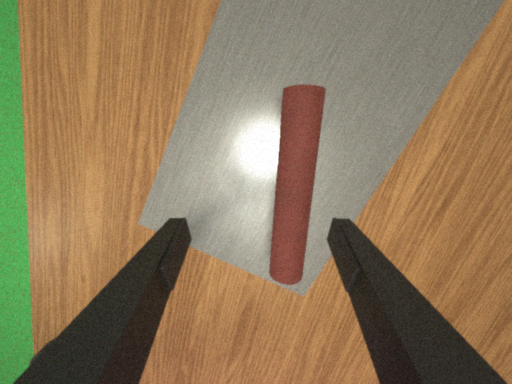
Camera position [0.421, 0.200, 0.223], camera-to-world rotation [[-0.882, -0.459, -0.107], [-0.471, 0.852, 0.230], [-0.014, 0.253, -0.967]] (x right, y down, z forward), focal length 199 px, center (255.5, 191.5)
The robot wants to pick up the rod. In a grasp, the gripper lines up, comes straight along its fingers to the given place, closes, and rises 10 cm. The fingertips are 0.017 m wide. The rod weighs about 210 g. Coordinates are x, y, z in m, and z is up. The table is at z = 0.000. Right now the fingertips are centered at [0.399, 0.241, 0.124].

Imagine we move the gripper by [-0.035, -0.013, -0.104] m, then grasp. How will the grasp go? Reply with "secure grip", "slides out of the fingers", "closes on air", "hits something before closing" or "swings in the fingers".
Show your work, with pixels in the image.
Open fingertips: [258, 190] and [330, 190]
Their height above the table: 0.020 m
Way in: clear.
The fingers overlap it by 0.023 m from their tips.
Width at the pads: 0.038 m
Once gripped, the pads press on it about 5° from head-on.
Weight: about 210 g
Center of mass: [293, 192]
The pads can hold that.
Answer: secure grip

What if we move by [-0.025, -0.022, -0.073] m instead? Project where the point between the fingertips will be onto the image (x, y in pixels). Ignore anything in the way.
[295, 184]

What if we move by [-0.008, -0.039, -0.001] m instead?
[308, 172]

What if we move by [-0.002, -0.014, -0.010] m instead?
[273, 202]

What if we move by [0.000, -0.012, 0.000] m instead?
[269, 210]

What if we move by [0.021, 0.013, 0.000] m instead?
[213, 230]

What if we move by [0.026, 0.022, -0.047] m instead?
[216, 210]

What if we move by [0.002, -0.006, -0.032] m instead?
[260, 200]

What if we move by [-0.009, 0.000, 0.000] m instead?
[274, 236]
